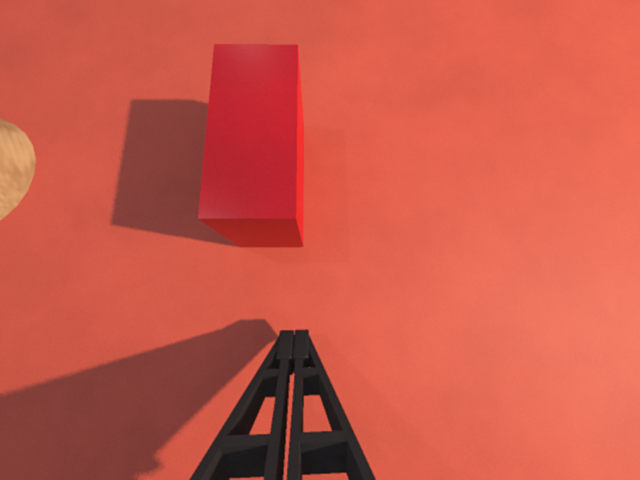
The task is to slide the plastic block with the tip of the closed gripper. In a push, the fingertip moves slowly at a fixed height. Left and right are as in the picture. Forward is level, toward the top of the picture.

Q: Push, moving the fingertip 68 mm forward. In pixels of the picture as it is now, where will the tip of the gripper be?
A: [296, 192]

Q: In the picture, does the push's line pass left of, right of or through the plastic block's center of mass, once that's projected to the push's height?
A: Right of it

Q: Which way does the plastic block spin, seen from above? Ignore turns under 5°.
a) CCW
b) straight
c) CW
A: a

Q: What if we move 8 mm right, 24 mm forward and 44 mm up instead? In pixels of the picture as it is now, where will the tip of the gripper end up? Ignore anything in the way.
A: [312, 273]

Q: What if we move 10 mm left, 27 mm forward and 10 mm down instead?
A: [277, 277]
